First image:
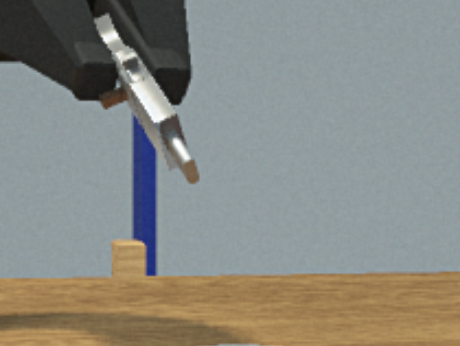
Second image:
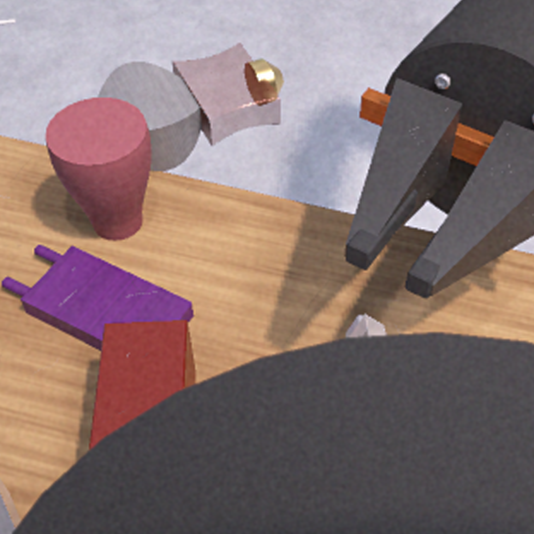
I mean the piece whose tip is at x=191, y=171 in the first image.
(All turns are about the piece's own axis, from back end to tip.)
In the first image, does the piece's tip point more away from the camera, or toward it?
Toward
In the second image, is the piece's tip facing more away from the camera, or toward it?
Away
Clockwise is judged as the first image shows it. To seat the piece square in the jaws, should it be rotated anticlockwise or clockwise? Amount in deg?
Clockwise, 31°
